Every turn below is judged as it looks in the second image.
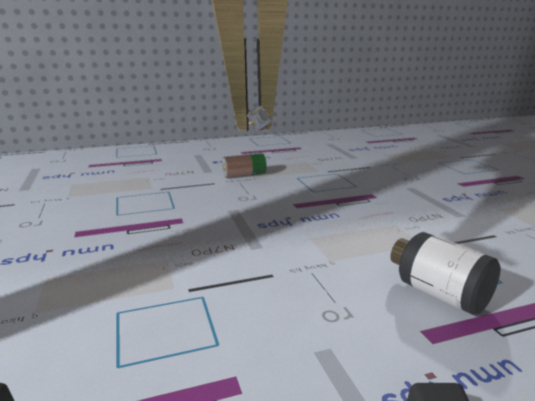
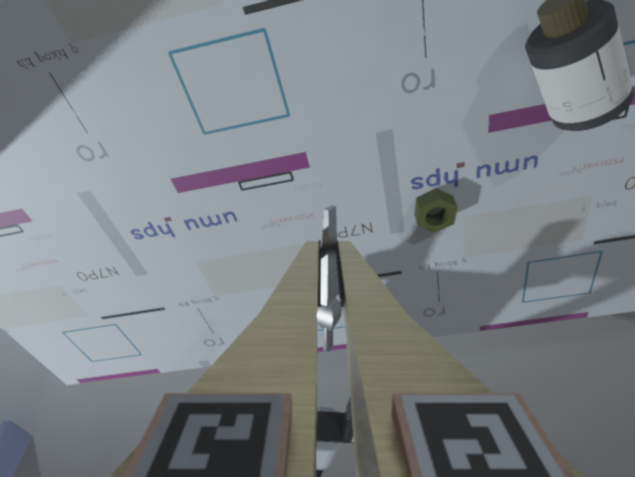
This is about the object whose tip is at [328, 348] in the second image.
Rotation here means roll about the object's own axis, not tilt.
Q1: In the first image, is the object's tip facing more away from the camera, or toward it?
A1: toward

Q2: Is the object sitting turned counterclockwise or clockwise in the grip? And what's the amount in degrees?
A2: clockwise, 31.7°

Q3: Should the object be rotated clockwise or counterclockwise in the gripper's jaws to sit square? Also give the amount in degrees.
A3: counterclockwise, 31.7°
